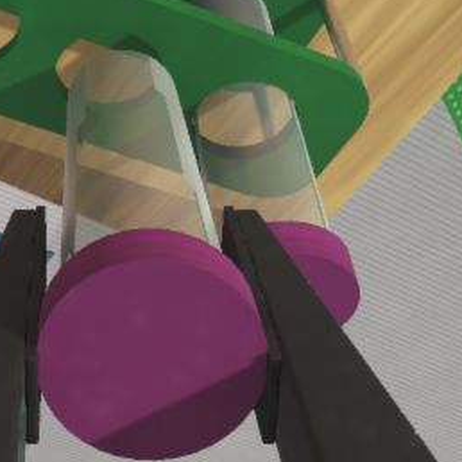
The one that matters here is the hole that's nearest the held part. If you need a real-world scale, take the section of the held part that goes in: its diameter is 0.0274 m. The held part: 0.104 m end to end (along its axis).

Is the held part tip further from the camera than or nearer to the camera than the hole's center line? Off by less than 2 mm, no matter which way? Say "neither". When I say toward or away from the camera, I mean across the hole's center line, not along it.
neither
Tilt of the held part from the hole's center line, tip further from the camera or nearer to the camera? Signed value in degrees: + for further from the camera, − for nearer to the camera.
20.6
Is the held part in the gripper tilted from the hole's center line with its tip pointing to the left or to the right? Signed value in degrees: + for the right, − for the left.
-0.9
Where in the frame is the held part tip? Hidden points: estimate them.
(122, 100)
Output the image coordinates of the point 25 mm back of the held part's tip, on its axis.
(126, 140)
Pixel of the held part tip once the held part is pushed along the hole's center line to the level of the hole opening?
(120, 76)
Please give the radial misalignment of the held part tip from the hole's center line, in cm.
0.29 cm
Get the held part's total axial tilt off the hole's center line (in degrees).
20.6 deg
